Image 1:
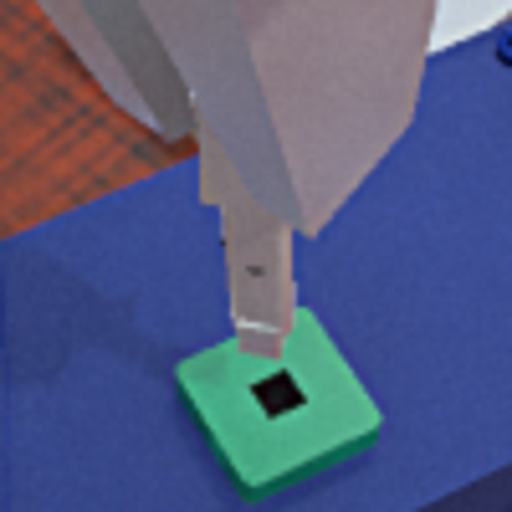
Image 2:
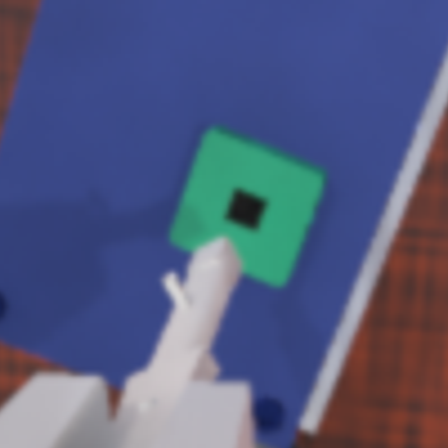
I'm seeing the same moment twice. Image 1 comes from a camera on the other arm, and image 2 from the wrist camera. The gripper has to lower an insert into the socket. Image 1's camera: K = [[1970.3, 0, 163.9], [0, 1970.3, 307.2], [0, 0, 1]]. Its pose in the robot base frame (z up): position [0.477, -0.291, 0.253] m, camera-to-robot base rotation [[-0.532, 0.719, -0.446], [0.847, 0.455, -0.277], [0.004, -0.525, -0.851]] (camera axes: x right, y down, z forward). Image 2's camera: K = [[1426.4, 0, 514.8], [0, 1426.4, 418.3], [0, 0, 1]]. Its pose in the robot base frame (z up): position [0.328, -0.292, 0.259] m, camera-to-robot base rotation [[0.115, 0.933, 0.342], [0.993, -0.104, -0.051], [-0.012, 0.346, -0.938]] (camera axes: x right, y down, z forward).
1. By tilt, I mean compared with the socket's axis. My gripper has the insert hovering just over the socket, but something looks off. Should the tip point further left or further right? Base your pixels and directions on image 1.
Further left.

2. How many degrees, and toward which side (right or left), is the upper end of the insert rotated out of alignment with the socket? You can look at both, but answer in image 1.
3° to the left

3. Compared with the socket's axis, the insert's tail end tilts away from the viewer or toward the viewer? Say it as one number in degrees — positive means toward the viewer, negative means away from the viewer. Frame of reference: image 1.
9

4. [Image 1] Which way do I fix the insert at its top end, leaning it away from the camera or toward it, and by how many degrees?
Away from the camera, 9°

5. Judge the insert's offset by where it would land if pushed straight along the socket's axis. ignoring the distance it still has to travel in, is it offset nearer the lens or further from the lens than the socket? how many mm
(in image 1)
nearer the lens, 2.2 mm

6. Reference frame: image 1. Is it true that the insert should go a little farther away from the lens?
Yes

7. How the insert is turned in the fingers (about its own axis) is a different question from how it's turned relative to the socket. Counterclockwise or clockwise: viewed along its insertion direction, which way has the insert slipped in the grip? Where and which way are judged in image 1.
It has slipped counterclockwise in the grip.

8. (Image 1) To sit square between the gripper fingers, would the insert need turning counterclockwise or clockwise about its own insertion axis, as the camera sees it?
Clockwise

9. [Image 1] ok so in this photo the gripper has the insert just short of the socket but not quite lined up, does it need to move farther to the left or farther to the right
farther to the right
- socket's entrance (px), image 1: (278, 394)
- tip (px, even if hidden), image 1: (264, 340)
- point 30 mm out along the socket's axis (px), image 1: (292, 261)
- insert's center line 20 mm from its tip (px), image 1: (259, 270)
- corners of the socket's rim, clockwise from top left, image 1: (249, 386), (285, 369), (306, 401), (270, 419)
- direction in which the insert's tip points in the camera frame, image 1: [0.07, 0.39, 0.92]
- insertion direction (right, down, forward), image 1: [0.00, 0.53, 0.85]
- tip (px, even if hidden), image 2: (221, 253)
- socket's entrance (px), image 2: (246, 209)
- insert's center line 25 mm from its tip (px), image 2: (191, 328)
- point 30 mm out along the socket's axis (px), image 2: (204, 256)
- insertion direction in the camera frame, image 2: [0.01, -0.35, 0.94]
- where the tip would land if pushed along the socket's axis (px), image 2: (242, 229)
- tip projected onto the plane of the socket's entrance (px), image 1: (258, 407)
